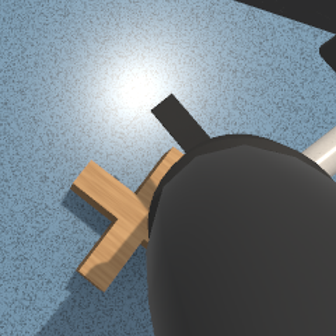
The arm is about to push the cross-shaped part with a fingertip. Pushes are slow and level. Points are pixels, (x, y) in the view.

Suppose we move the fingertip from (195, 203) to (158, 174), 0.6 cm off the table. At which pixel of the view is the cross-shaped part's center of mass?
(135, 218)

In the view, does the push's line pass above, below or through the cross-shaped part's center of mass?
Above it

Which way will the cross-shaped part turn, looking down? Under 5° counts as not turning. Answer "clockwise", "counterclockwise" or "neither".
counterclockwise
